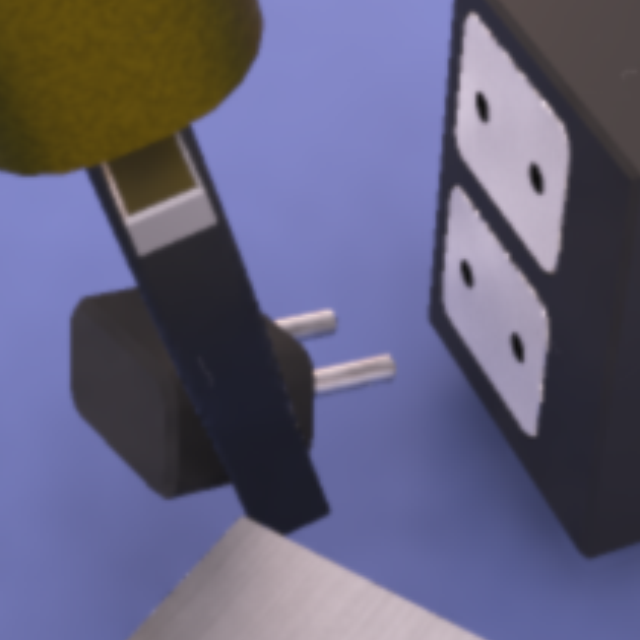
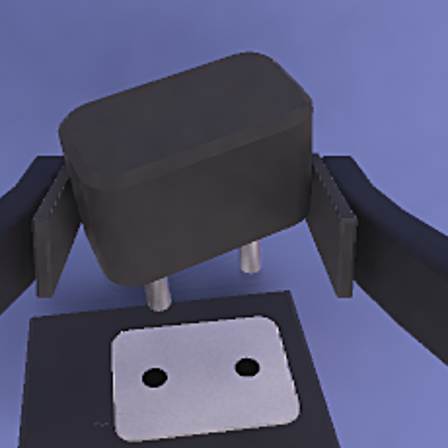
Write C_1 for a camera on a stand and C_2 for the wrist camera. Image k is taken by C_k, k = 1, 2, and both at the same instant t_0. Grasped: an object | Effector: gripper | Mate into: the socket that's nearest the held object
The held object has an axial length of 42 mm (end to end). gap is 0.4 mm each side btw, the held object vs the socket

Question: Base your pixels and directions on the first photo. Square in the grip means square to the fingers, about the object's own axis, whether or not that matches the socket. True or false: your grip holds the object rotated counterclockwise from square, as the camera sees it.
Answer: True
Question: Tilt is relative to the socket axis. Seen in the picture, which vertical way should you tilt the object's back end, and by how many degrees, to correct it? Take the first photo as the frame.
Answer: Down, 3°
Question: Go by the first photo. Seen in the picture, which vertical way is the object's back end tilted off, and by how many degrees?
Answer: Up, 3°
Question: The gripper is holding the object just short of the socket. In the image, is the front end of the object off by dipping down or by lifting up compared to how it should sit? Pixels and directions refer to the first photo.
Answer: down
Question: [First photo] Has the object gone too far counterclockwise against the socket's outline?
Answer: Yes
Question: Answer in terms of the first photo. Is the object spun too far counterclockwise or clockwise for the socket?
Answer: Counterclockwise
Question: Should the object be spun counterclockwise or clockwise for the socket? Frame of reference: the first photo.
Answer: Clockwise
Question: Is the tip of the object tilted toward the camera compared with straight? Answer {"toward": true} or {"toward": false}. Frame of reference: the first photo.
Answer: {"toward": false}
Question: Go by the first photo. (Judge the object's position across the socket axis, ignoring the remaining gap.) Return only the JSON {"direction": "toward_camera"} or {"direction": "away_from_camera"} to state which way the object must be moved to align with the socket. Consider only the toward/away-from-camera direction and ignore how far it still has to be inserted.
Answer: {"direction": "toward_camera"}
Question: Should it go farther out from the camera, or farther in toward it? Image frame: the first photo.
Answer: Farther in toward the camera, 2.2 mm.
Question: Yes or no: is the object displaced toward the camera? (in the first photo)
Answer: No
